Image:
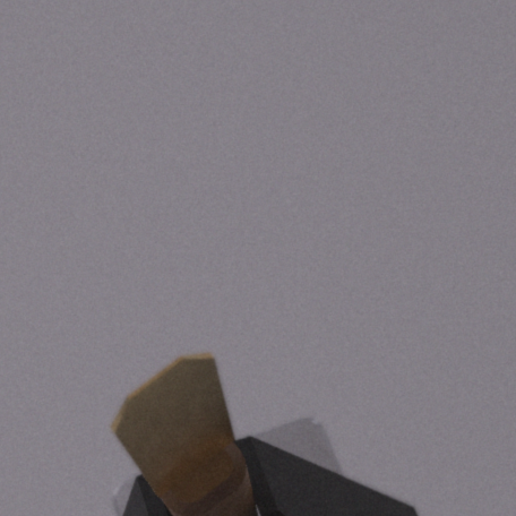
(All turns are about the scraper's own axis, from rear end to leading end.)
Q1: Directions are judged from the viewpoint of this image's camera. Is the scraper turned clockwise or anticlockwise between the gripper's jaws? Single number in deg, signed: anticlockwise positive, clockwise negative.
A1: 18

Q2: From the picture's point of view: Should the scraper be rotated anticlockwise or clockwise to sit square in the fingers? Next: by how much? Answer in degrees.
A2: Clockwise, 18 deg

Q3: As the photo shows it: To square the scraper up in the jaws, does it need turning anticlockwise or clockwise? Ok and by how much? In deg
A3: Clockwise, 18 deg

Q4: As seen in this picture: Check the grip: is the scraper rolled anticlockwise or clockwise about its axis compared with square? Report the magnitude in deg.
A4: Anticlockwise, 18 deg
